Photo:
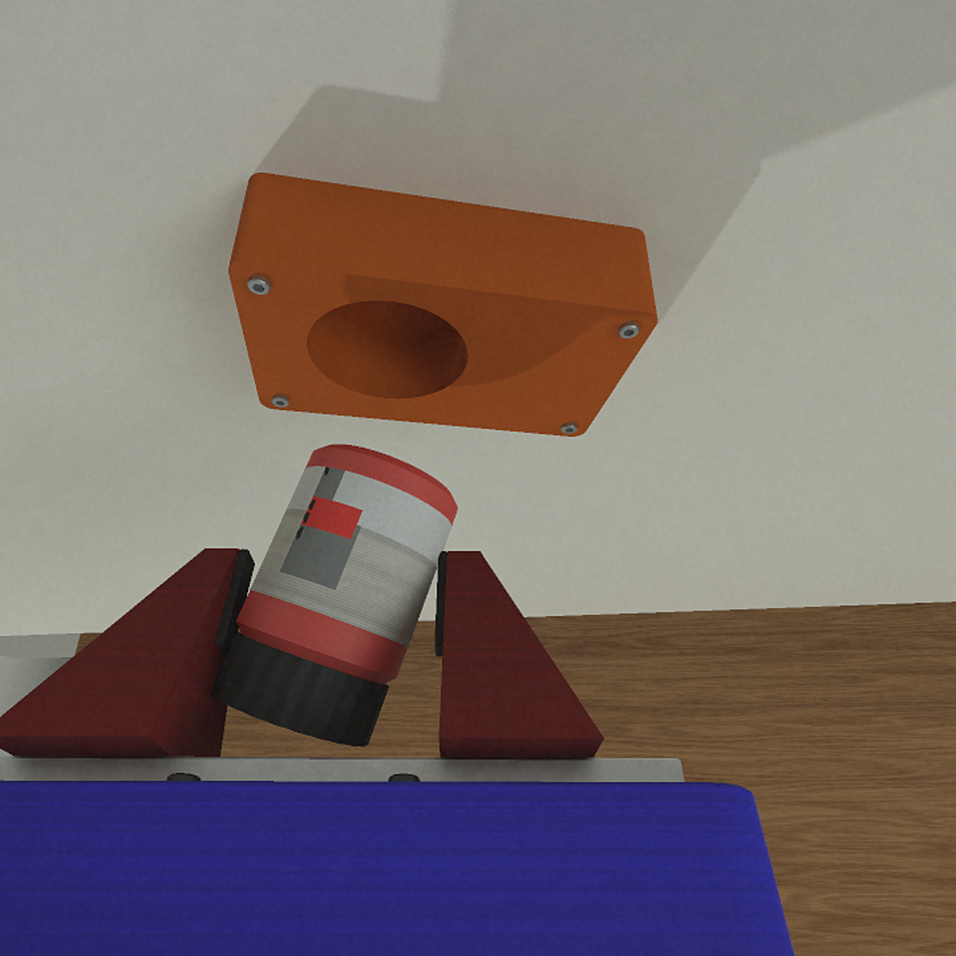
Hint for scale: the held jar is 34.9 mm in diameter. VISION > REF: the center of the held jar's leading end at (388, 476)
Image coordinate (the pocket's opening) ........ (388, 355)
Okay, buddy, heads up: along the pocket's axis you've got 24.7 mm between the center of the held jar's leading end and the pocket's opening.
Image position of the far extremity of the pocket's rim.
(385, 398)

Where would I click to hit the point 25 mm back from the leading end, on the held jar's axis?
(346, 580)

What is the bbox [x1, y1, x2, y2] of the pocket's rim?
[307, 300, 467, 398]

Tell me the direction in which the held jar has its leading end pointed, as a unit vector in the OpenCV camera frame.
[0.32, -0.90, 0.31]

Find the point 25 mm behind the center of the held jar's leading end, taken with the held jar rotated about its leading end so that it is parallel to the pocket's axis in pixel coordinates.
(380, 582)

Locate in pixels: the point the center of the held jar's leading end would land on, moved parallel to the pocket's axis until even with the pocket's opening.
(394, 385)

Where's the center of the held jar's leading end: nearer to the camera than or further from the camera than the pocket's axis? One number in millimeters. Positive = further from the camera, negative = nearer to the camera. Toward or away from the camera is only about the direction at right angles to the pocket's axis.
12

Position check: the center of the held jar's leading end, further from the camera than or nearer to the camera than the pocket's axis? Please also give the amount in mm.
12 mm further

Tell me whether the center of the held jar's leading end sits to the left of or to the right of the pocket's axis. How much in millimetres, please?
2 mm right

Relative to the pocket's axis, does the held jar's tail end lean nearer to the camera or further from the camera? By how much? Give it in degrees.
10.0° further

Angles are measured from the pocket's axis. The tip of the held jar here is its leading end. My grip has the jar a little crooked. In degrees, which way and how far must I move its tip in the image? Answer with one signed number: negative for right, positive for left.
17.2°

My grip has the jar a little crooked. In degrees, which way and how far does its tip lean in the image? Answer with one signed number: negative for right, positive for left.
-17.2°
